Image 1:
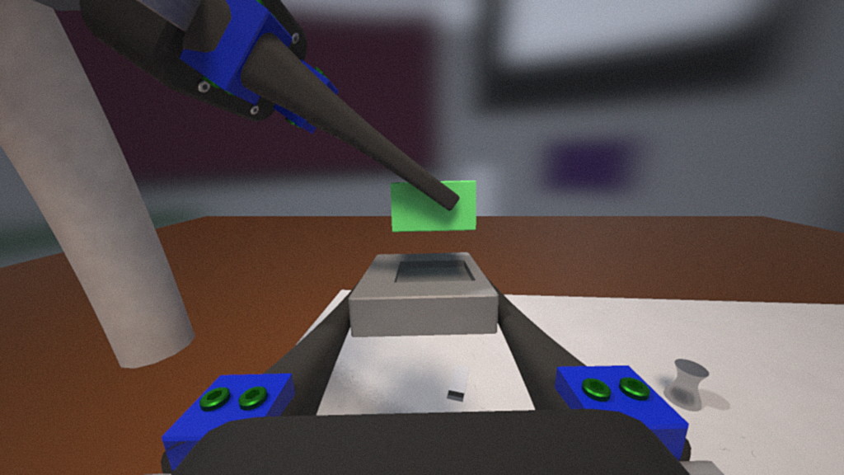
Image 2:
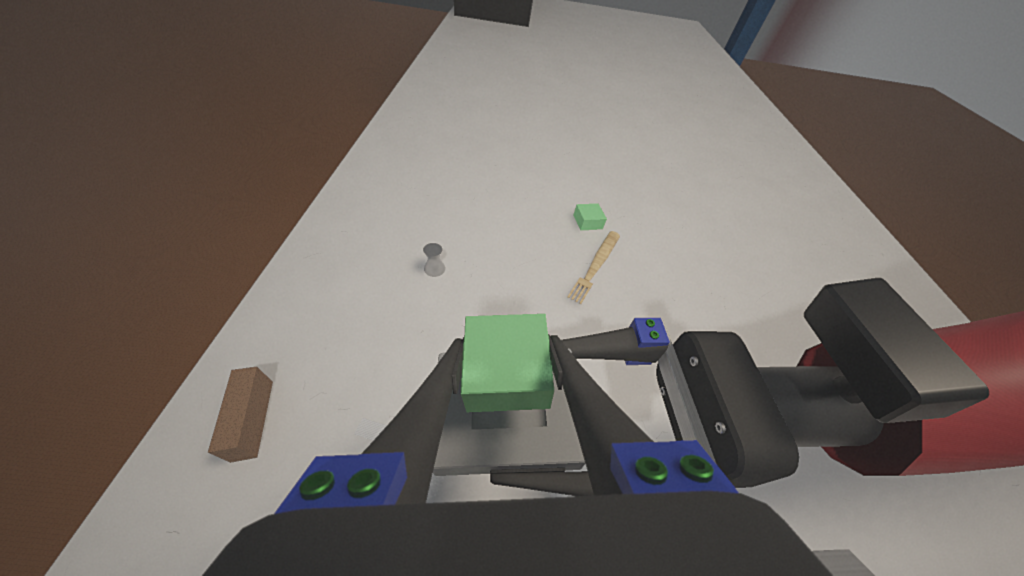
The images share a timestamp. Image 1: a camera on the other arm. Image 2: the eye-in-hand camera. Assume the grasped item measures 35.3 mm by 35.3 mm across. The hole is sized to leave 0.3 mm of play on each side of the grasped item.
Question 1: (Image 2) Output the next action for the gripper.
It's lined up and straight, so guide it straight in.
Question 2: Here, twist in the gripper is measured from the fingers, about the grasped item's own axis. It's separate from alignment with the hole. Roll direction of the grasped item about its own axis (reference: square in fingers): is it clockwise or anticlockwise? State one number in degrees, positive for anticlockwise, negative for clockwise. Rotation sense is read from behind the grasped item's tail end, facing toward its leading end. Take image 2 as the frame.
0.0
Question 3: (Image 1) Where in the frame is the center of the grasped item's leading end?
(432, 225)
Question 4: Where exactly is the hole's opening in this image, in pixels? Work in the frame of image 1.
(433, 269)
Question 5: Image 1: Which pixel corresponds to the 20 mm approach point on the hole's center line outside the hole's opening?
(432, 230)
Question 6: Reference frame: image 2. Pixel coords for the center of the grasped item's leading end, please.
(507, 372)
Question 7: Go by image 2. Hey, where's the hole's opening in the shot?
(508, 391)
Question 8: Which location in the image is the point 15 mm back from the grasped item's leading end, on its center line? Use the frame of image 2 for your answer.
(506, 356)
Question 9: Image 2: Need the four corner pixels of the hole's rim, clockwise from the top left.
(473, 360), (540, 358), (547, 426), (471, 429)
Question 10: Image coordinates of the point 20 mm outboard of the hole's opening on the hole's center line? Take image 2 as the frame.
(507, 374)
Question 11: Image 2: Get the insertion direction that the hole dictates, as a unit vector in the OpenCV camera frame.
[0.00, 0.62, 0.79]
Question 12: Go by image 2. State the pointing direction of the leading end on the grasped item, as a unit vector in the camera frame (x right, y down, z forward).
[0.00, 0.62, 0.79]
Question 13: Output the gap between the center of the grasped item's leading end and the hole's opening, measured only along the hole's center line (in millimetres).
22.2
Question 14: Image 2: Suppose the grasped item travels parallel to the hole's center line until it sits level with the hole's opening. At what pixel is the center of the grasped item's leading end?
(508, 391)
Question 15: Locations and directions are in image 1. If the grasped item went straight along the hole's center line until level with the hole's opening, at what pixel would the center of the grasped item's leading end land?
(433, 269)
